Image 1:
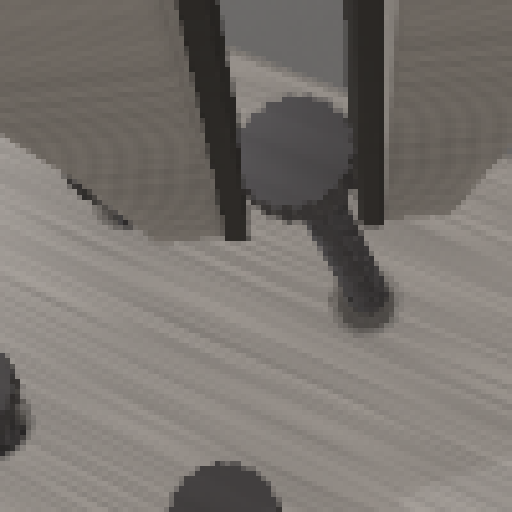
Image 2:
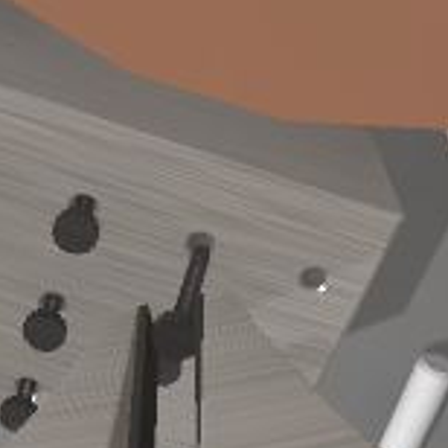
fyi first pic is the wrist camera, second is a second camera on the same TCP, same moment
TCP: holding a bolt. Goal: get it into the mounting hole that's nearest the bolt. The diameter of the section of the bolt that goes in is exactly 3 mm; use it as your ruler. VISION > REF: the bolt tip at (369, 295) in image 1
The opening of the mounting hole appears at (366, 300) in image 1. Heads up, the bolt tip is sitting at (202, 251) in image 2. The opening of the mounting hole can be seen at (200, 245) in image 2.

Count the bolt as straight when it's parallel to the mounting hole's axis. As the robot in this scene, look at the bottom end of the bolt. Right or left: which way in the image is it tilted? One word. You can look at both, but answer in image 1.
right
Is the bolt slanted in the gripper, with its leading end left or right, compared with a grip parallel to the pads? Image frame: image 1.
right
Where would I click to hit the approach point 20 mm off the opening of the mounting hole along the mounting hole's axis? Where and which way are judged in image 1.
(350, 177)
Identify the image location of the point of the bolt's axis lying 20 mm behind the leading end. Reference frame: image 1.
(307, 177)
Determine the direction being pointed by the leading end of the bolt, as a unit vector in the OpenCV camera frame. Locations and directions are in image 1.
[0.26, 0.43, 0.86]
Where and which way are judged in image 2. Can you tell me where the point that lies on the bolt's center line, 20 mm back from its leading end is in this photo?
(179, 324)
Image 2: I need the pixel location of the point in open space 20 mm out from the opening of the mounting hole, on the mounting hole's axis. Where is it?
(197, 314)
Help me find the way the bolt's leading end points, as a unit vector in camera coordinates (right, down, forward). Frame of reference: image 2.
[0.16, -0.38, 0.91]
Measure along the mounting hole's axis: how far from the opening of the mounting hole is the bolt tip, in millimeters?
1.6 mm
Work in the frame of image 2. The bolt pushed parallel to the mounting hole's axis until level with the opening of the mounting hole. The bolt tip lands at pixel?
(202, 246)
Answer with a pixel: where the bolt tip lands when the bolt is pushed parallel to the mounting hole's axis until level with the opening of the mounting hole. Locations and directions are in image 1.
(370, 303)
